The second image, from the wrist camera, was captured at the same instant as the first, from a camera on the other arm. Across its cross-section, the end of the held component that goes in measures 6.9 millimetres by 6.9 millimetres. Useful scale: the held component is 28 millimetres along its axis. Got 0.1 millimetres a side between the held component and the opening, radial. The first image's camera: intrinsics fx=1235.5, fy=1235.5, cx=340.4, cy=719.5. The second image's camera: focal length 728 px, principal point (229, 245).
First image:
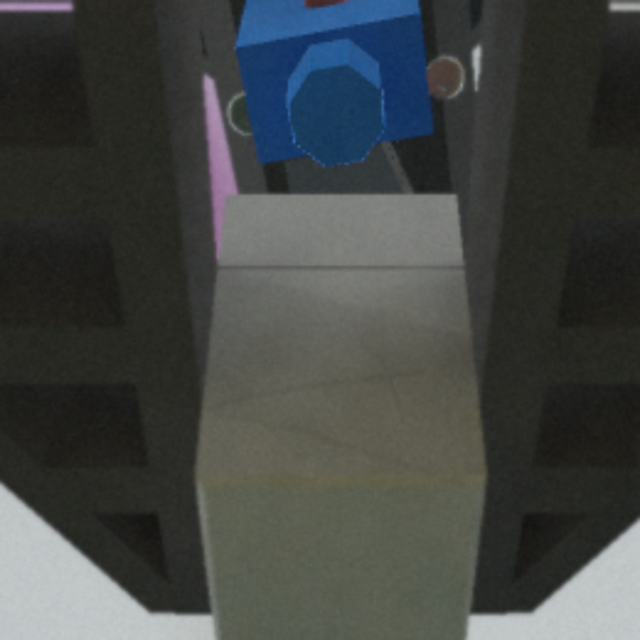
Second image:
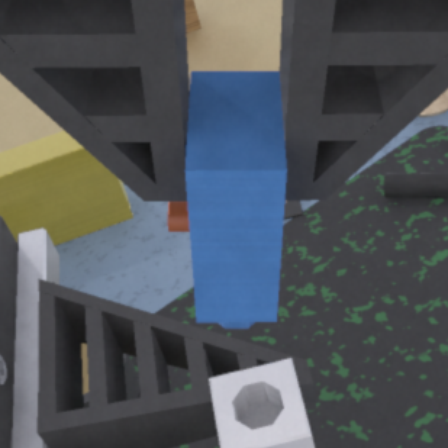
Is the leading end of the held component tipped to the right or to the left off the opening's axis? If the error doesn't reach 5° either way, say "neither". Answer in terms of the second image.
Left
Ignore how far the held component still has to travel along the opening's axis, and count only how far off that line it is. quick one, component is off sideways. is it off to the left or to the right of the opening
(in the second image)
to the right
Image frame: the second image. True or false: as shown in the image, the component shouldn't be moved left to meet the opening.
False
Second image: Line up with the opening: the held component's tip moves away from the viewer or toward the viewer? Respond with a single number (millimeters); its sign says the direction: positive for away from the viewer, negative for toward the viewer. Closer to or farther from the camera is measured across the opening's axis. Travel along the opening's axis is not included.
-0.2
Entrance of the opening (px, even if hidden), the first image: (340, 292)
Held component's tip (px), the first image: (336, 116)
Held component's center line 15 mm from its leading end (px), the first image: (336, 61)
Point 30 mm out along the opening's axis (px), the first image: (340, 60)
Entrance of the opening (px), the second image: (257, 404)
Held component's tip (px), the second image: (236, 305)
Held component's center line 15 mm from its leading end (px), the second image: (235, 218)
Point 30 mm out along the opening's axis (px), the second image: (215, 282)
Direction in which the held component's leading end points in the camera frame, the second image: [0.01, 0.66, 0.75]
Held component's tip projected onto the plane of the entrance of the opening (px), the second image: (266, 400)
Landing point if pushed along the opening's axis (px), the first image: (335, 313)
